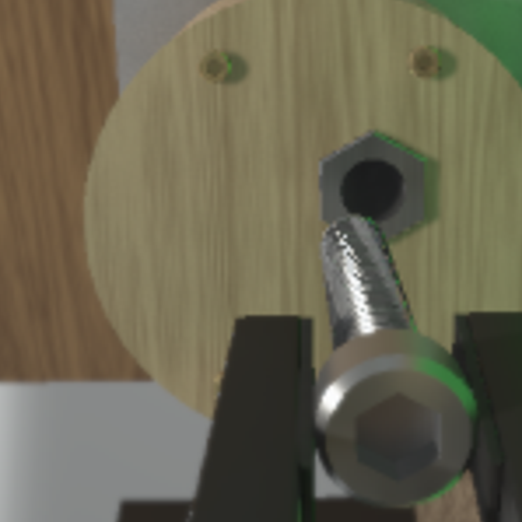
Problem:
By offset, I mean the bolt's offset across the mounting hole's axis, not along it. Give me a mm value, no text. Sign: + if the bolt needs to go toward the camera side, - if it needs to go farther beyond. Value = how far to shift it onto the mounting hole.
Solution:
2.0

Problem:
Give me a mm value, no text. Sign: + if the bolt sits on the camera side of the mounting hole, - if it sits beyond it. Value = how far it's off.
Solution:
-2.0

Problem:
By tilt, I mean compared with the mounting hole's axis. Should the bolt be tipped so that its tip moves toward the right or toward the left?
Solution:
Its tip should move toward the right.

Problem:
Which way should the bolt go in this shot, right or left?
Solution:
It should go right.

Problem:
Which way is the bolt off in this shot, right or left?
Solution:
It's off to the left.
